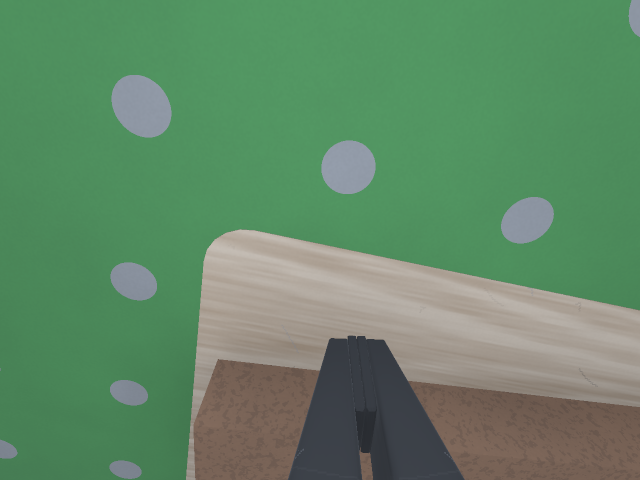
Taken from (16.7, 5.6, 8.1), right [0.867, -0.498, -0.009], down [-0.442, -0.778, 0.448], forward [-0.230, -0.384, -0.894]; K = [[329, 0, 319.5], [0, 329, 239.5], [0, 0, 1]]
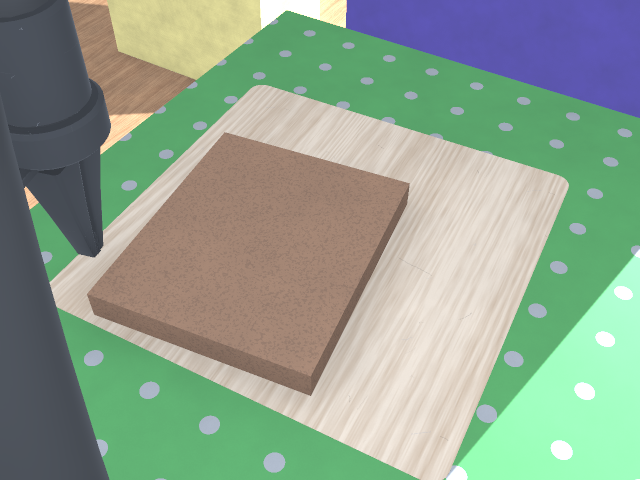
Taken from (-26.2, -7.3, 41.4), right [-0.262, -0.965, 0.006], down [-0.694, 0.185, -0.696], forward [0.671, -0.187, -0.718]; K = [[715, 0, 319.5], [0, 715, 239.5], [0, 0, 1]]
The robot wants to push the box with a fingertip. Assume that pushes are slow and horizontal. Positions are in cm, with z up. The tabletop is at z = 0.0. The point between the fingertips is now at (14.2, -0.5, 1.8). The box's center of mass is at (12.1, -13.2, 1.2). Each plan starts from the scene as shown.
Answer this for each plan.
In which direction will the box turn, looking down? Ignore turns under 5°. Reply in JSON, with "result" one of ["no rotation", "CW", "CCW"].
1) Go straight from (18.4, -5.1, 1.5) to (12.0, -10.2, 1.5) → {"result": "CCW"}
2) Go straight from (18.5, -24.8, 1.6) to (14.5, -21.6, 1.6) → {"result": "CW"}
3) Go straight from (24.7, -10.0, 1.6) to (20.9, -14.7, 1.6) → {"result": "CW"}
